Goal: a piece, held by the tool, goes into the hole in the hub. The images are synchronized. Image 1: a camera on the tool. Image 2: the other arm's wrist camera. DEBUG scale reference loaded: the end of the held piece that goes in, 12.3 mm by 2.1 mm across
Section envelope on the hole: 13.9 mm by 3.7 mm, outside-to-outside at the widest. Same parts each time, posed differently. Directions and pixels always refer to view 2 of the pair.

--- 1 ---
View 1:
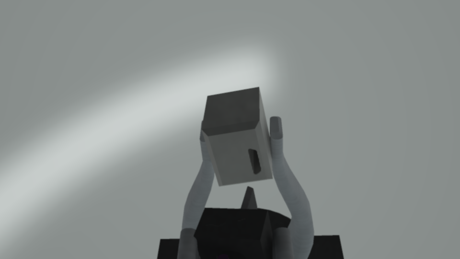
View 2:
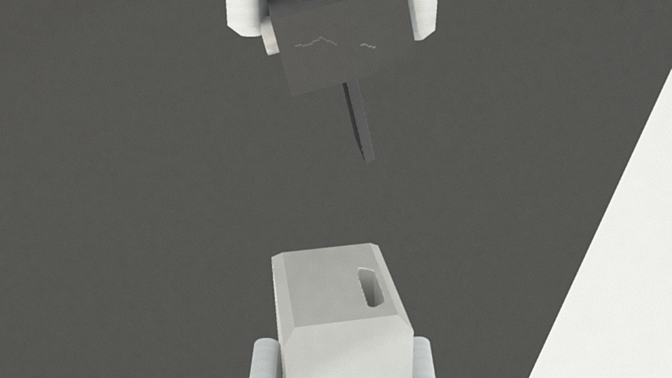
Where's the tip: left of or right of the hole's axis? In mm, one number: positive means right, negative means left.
-1

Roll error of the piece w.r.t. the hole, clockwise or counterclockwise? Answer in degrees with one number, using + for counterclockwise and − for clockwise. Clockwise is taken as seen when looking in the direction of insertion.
-2

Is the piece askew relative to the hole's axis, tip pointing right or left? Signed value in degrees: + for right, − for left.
11

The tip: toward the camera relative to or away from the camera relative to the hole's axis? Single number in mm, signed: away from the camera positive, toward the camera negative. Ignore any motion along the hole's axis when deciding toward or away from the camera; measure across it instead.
5

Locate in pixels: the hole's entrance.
(370, 285)

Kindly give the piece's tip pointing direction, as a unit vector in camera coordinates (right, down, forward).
[0.22, 0.86, 0.46]

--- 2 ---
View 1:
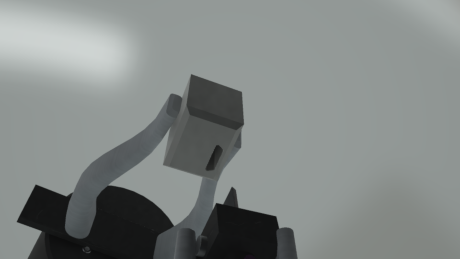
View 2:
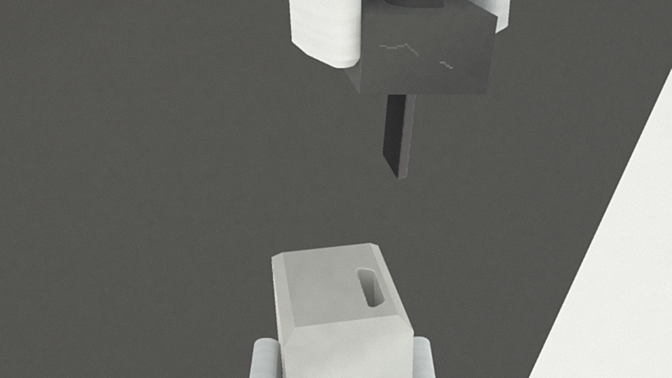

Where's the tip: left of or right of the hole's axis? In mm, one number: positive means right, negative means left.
5

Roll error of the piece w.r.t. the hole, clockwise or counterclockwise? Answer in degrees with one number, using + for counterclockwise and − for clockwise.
1

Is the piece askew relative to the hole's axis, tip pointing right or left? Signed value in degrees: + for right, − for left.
-5

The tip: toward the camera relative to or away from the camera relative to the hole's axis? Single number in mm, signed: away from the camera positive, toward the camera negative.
3

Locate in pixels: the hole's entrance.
(370, 285)

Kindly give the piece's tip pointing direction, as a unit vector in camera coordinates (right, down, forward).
[-0.05, 0.90, 0.43]

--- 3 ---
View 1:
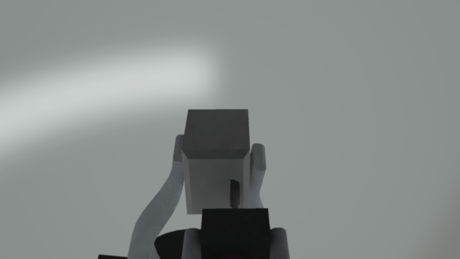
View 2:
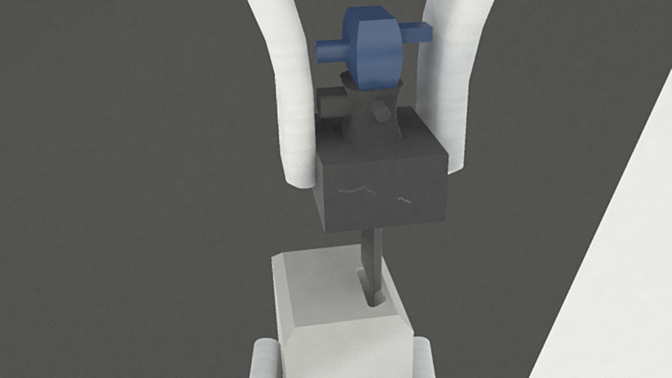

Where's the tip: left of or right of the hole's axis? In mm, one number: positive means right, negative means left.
0

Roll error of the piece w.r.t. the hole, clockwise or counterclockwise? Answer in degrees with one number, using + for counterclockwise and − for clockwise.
0

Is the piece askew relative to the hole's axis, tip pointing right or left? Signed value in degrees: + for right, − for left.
0

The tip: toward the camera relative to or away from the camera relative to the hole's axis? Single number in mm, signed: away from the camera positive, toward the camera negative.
0

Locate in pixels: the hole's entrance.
(370, 285)

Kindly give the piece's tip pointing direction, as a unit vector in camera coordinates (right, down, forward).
[0.03, 0.90, 0.44]

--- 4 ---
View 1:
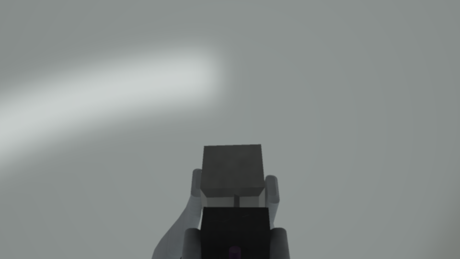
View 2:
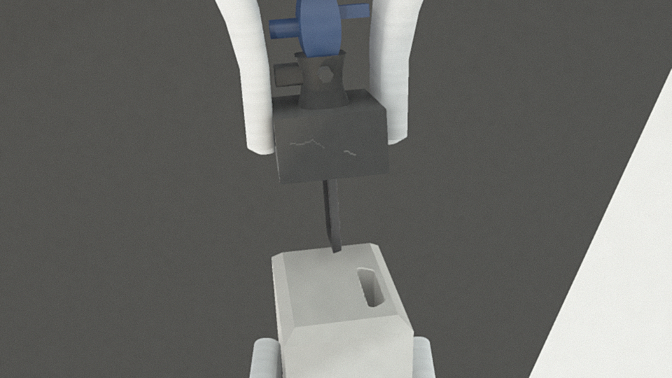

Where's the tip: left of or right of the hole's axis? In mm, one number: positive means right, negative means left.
-8

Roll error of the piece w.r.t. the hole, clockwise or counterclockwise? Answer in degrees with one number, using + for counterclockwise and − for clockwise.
-1

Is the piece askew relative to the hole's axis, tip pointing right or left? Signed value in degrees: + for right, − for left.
2

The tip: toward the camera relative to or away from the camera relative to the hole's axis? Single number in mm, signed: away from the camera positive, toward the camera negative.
13

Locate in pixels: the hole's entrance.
(370, 285)

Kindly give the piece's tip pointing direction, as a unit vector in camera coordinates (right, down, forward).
[0.07, 0.95, 0.31]

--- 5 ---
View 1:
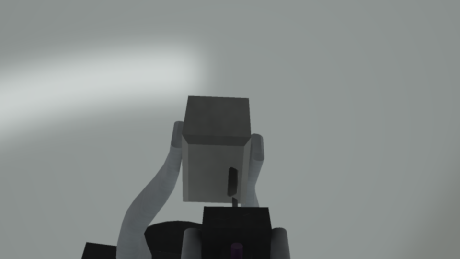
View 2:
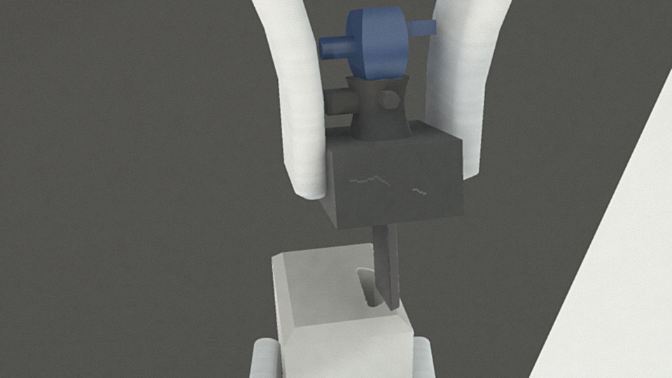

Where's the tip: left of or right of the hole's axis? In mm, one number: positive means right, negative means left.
3

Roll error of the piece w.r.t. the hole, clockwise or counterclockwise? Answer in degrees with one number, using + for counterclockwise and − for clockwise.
2

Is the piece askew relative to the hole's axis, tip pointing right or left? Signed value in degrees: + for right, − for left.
3

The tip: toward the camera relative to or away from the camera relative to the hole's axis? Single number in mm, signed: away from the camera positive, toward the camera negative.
-10

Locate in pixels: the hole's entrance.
(370, 285)

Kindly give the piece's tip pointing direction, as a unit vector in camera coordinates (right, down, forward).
[0.07, 0.97, 0.24]
